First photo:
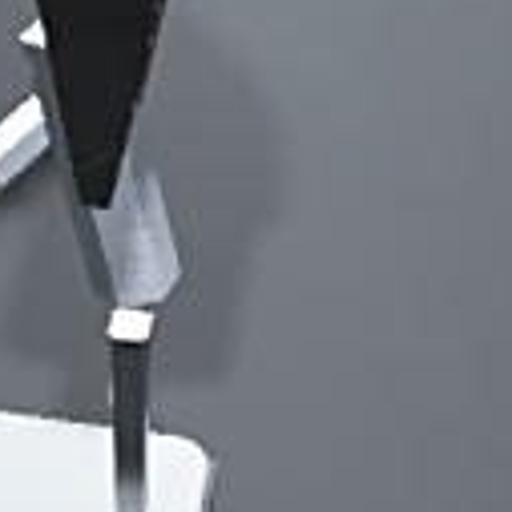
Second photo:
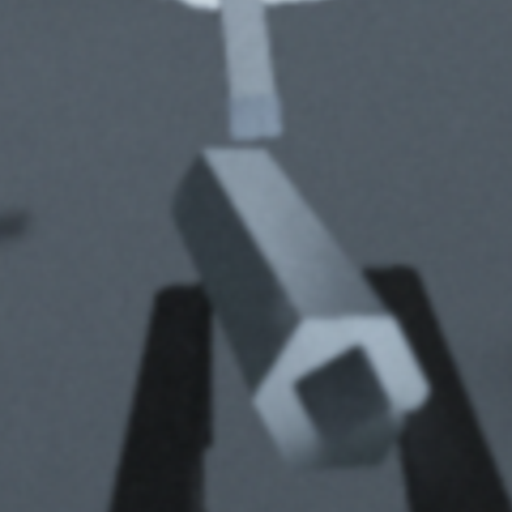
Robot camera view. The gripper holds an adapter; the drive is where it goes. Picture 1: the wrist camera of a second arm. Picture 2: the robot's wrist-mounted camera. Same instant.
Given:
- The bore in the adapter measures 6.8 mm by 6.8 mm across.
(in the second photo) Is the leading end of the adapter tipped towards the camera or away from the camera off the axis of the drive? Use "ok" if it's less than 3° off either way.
away
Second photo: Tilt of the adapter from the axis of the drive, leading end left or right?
left
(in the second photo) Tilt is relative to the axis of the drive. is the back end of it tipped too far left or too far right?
right
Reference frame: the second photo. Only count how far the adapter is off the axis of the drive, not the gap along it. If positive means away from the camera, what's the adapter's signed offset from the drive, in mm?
+2.1 mm
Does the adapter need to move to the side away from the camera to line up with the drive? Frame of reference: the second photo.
No
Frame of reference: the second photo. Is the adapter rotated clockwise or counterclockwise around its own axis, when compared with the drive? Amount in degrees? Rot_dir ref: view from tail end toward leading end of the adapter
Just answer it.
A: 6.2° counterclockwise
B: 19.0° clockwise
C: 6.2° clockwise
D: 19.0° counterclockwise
D
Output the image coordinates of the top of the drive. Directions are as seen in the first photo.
[130, 324]
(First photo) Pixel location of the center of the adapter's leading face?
[138, 286]
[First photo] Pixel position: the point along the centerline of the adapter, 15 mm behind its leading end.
[116, 207]
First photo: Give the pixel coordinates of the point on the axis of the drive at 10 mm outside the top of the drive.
[130, 284]
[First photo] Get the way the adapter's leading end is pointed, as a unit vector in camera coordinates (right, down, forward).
[0.17, 0.79, 0.58]
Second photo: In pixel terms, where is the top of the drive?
[254, 116]
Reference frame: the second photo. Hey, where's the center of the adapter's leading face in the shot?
[228, 201]
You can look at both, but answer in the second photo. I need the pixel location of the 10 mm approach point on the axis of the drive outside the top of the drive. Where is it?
[260, 162]
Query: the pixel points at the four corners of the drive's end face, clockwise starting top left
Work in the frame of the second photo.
[227, 98], [277, 92], [281, 134], [232, 140]
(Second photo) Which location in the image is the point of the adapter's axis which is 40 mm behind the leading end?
[324, 364]
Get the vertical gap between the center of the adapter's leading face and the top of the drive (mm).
13.9 mm
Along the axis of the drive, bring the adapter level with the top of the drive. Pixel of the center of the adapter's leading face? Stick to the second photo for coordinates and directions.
[223, 134]
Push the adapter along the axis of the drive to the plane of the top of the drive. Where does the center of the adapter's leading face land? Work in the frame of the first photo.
[138, 343]
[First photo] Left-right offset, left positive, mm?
-1.3 mm
